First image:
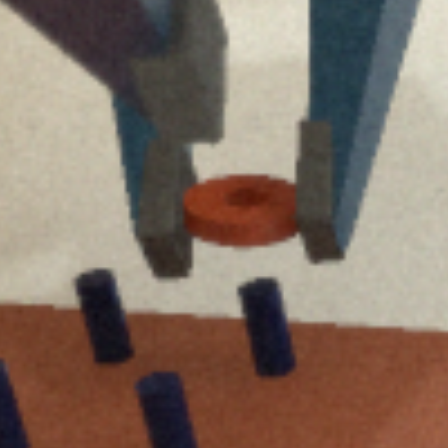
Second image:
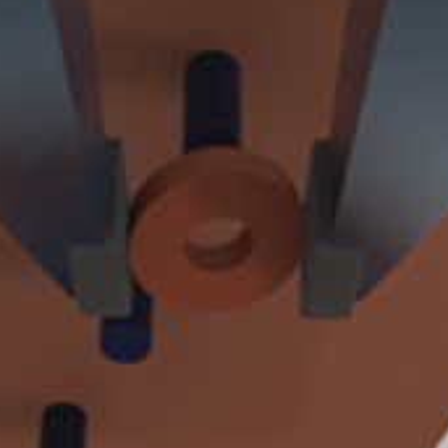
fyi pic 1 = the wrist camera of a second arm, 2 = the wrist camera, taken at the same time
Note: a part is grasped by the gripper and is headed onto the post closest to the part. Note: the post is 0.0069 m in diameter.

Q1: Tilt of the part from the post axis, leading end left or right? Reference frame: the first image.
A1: Left

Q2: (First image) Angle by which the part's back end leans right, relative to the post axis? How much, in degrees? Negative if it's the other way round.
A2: +9.2

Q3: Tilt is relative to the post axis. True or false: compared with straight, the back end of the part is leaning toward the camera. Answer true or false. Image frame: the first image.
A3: true

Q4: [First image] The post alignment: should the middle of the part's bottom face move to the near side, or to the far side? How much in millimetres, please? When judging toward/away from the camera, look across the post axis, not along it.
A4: 0 mm
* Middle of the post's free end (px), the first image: [258, 286]
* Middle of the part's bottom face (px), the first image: [245, 223]
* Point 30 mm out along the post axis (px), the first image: [219, 110]
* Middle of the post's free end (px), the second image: [211, 154]
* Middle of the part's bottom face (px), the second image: [213, 219]
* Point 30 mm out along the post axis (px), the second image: [209, 340]
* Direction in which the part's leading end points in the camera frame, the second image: [-0.16, -0.79, 0.60]
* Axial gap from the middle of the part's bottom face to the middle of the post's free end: 11 mm
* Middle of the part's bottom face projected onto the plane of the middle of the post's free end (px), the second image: [213, 154]
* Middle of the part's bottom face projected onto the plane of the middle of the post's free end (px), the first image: [259, 287]
